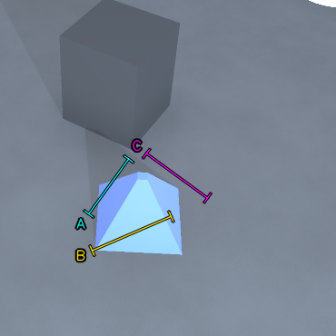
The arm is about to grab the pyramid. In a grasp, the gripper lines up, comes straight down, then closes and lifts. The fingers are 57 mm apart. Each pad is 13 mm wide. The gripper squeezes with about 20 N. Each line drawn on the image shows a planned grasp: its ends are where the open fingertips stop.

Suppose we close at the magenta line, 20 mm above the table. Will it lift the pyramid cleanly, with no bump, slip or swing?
No.
